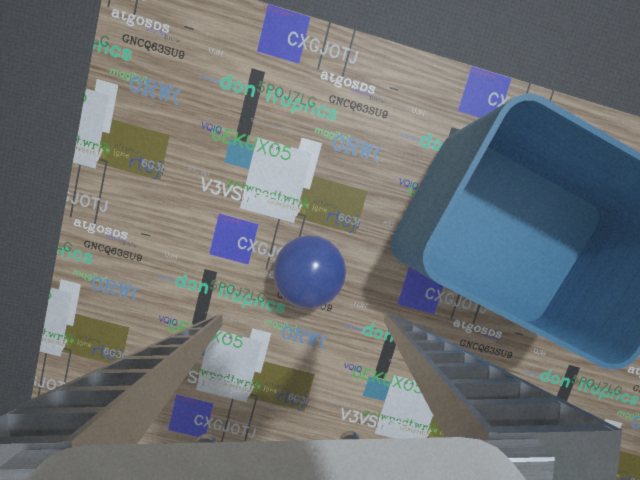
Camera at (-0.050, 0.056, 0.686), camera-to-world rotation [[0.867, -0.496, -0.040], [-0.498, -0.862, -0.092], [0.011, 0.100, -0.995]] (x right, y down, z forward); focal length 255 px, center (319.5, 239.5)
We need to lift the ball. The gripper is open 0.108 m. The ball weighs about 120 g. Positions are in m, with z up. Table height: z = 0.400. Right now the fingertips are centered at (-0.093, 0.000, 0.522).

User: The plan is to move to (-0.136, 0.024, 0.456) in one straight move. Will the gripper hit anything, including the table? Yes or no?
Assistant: Yes

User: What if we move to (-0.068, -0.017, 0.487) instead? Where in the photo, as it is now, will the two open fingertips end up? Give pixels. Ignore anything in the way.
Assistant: (276, 304) and (410, 302)

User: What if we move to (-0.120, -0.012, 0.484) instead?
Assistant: (219, 328) and (350, 326)
